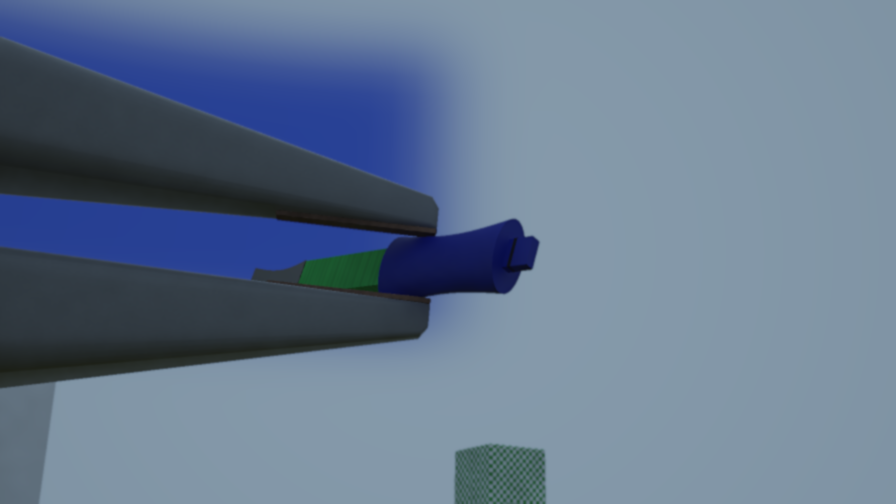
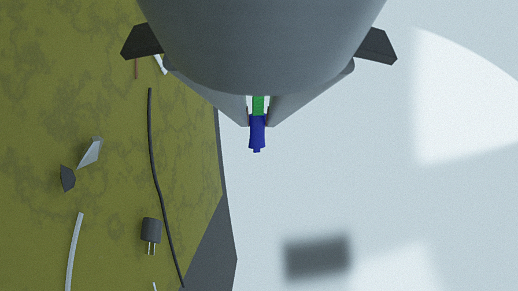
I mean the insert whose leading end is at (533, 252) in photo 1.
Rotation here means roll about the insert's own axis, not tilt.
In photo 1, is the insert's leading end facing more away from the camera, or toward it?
Toward

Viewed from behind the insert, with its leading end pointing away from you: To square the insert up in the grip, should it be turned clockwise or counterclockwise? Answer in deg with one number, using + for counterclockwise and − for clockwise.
-15.2

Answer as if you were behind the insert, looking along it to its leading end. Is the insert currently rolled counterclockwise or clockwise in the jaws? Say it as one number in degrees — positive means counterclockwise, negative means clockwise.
+15.2

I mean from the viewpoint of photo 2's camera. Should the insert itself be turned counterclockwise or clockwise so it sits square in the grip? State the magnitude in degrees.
15.2° clockwise

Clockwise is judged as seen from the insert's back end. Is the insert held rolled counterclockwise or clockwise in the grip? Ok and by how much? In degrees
15.2° counterclockwise
